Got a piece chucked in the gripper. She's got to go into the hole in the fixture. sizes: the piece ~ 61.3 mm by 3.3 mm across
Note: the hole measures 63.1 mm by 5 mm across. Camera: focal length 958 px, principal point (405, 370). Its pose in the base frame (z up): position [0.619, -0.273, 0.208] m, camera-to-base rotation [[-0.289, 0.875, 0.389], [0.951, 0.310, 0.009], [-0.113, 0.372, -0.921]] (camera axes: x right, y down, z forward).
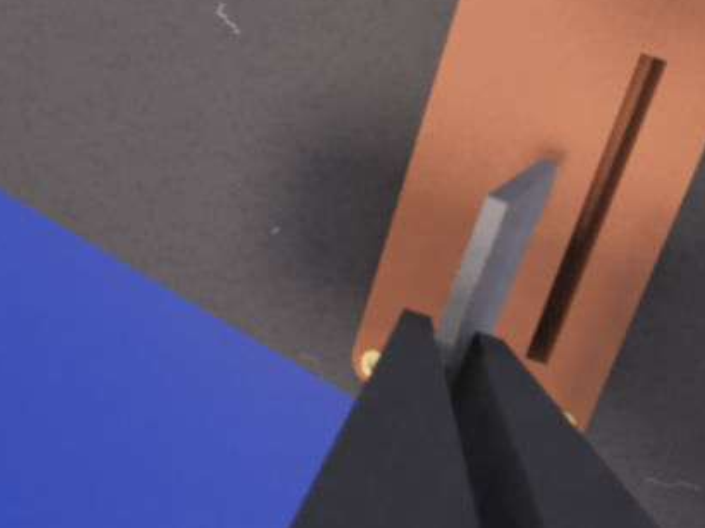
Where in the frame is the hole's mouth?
(591, 219)
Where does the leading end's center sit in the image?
(491, 313)
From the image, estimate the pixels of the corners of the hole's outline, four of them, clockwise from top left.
(641, 52), (667, 61), (547, 365), (524, 357)
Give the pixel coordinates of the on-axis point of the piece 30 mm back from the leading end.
(451, 360)
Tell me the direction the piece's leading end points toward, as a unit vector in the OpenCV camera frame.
[0.30, -0.31, 0.90]
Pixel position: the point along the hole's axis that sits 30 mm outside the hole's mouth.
(603, 260)
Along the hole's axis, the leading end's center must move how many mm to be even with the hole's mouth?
Unclear when looking along the axis: about 0 to 19 mm. A look from the side would settle it.
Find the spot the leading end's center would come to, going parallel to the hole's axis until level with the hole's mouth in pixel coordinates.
(493, 292)
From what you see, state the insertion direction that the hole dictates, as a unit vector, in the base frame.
[0.00, 0.00, -1.00]
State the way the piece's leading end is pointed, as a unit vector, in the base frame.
[-0.01, 0.20, -0.98]
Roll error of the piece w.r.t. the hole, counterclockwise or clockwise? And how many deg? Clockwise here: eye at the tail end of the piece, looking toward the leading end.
Clockwise, 2°
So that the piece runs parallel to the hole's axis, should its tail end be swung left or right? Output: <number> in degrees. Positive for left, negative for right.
-10
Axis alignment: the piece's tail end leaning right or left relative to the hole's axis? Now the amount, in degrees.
Left, 10°
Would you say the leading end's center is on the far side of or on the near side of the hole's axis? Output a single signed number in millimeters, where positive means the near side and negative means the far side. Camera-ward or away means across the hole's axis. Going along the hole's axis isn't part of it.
-13.4
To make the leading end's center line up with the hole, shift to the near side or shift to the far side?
Near side
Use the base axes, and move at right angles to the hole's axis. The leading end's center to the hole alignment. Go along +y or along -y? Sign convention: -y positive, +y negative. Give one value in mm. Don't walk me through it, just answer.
-13.0
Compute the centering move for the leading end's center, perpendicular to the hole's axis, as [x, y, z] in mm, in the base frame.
[-20.3, 13.0, 0.0]
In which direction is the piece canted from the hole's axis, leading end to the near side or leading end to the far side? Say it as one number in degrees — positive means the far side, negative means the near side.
4
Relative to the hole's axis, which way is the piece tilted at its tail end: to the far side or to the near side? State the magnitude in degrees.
Near side, 4°
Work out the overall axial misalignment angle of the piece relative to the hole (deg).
11°
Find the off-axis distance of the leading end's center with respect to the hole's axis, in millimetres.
24.1 mm
